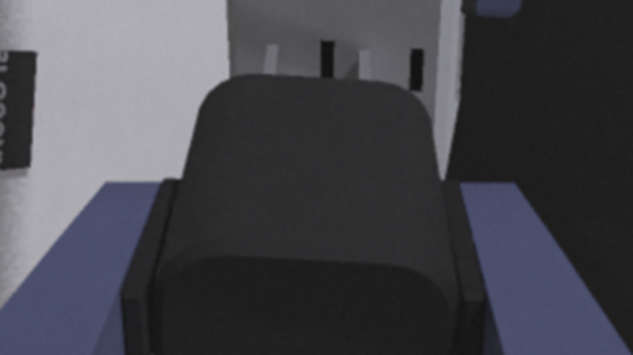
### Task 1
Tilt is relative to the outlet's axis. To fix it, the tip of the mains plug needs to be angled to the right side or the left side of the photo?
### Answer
It needs to be angled to the right side.

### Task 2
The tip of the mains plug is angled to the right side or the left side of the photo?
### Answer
It is angled to the left side.

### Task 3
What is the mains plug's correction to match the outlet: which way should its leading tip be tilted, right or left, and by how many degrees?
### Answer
Right, 10 degrees

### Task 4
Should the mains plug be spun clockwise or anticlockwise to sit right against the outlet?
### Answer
anticlockwise

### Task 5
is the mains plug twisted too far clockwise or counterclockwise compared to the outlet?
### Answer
clockwise

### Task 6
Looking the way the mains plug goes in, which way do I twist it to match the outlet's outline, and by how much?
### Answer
Counterclockwise, 4°

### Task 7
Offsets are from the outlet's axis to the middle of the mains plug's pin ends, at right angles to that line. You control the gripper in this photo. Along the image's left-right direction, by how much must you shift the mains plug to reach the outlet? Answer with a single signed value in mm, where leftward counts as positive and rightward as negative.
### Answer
-7.4 mm

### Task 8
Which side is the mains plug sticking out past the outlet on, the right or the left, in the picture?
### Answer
left

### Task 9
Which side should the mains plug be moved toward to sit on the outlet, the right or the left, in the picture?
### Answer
right

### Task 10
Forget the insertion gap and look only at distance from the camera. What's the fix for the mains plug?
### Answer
Move it toward the camera.

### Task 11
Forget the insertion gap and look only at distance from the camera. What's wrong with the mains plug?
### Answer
Too far from the camera.
